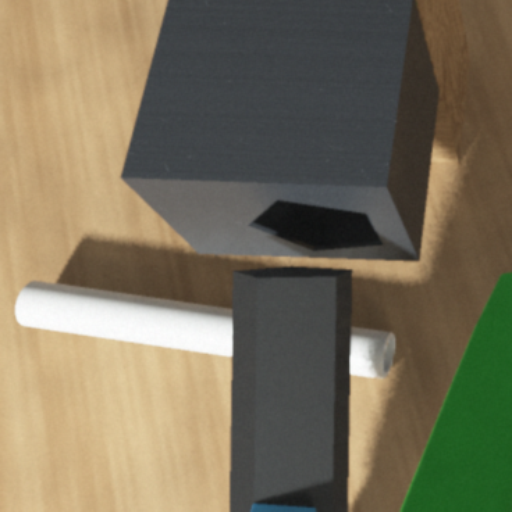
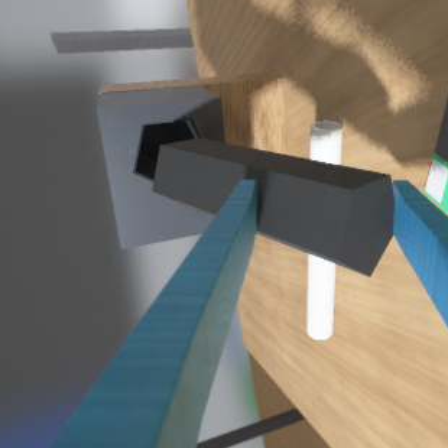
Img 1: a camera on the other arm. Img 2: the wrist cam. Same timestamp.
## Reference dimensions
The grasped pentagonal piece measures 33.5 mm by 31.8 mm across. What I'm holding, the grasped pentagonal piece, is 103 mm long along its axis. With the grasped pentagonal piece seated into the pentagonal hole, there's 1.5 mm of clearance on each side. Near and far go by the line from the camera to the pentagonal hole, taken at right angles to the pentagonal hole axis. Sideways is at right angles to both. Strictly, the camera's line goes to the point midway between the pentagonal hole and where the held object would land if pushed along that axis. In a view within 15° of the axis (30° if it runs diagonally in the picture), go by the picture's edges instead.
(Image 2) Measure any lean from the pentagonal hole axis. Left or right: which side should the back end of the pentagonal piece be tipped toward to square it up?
Left
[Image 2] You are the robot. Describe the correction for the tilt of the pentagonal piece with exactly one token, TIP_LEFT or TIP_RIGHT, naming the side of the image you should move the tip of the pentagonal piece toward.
TIP_RIGHT
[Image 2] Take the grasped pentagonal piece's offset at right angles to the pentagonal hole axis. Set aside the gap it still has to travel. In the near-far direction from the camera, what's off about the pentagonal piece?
It's too far from the camera.
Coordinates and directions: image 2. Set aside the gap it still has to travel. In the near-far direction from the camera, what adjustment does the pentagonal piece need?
Move it nearer the camera.
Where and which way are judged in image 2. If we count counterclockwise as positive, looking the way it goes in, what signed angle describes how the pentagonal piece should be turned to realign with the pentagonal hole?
2°
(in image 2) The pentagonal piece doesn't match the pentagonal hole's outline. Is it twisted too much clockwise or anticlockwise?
clockwise
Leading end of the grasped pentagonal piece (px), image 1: [294, 271]
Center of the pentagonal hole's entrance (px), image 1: [318, 227]
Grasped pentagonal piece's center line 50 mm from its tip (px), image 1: [292, 444]
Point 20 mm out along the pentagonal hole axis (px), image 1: [307, 293]
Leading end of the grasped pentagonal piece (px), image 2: [183, 171]
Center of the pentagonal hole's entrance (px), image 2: [173, 154]
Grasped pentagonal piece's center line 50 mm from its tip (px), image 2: [255, 192]
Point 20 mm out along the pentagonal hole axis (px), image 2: [179, 164]
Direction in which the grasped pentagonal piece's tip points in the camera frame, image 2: [-0.73, -0.16, 0.66]
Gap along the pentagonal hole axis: 13.0 mm
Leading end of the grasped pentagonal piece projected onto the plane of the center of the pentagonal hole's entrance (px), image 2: [179, 164]
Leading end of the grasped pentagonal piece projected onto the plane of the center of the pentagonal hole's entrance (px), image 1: [302, 230]
